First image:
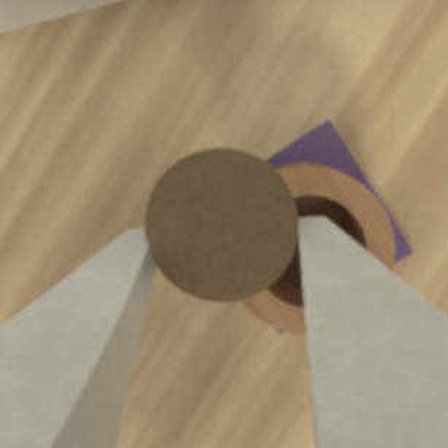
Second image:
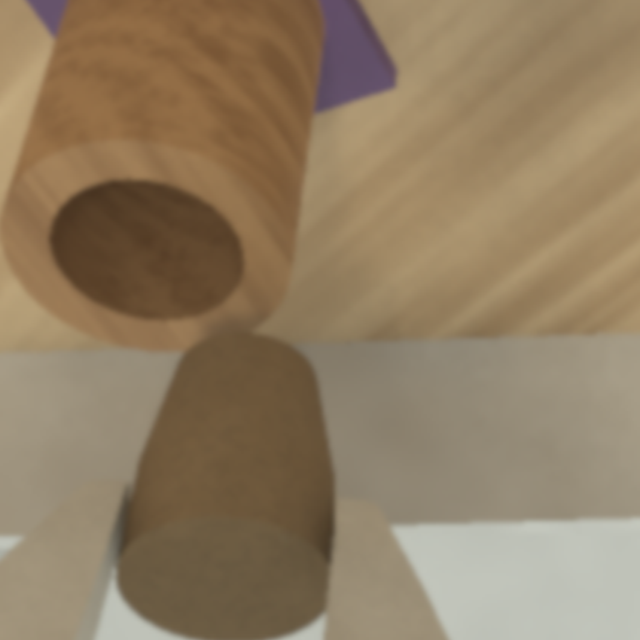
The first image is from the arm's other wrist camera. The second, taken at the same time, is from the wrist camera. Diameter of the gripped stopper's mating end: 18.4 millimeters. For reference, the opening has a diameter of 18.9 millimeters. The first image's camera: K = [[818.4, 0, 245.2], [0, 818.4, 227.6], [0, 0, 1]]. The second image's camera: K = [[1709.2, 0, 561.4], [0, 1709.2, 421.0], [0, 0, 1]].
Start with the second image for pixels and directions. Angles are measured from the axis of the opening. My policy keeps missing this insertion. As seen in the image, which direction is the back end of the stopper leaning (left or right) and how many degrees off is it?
Right, 2 degrees

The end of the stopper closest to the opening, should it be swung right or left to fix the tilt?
It should be swung right.

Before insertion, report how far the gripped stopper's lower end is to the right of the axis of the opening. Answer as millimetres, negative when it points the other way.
12

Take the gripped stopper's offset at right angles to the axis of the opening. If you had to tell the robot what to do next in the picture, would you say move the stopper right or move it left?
I'd say move it left.

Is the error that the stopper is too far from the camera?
Yes
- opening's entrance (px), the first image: (309, 251)
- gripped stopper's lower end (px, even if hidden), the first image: (239, 210)
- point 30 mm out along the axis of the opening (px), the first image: (316, 281)
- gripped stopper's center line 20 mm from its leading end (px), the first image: (225, 222)
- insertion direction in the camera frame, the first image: [0.05, -0.10, 0.99]
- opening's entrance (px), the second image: (147, 252)
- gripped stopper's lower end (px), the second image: (246, 381)
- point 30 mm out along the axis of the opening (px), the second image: (95, 488)
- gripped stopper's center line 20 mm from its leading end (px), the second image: (230, 541)
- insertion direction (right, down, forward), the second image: [-0.01, -0.75, 0.66]
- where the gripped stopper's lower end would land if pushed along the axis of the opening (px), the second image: (256, 321)
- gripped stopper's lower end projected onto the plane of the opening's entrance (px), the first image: (242, 206)
